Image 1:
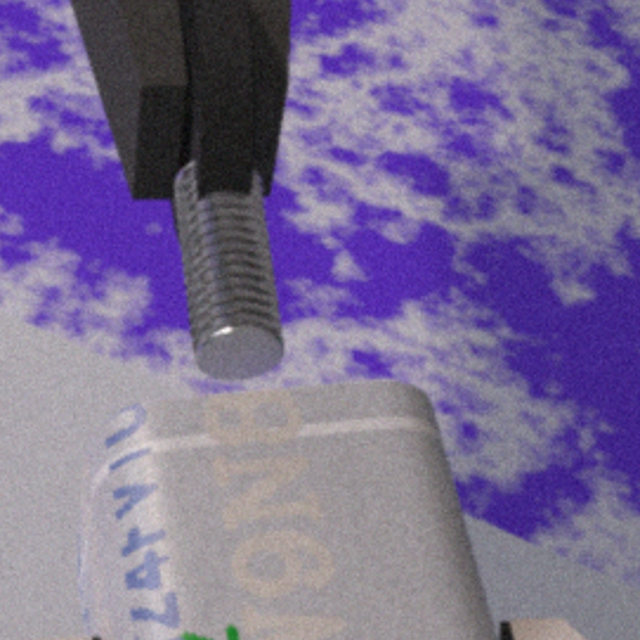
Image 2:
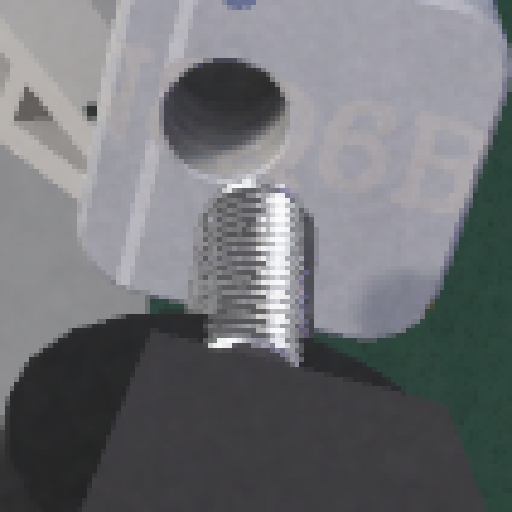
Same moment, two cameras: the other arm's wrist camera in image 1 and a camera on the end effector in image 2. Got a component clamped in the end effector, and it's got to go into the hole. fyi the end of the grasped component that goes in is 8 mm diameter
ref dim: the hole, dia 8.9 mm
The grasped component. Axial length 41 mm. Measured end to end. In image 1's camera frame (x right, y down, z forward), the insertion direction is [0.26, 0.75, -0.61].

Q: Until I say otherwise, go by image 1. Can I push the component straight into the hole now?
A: No. Tilt the component's tail end 3 degrees to the left, pivoting on its tip. Move the component 1.6 mm to the left and 3.2 mm toward the viewer. Then guide it straight in.
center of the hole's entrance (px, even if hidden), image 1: (238, 450)
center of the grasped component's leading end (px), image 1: (239, 356)
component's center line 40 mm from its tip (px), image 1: (195, 17)
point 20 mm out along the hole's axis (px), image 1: (200, 256)
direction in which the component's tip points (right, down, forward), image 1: [0.20, 0.77, -0.61]
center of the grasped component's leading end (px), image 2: (256, 229)
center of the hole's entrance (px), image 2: (226, 121)
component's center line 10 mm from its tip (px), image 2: (250, 309)
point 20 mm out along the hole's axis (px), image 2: (222, 254)
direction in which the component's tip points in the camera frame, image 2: [0.03, -0.58, 0.81]
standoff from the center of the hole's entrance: 11.1 mm
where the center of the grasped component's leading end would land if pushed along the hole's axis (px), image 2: (256, 158)
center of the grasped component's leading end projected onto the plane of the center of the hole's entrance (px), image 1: (262, 466)
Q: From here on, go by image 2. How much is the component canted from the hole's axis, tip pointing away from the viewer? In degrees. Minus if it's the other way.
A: -3
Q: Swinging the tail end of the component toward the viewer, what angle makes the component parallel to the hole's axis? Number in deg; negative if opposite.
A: 3
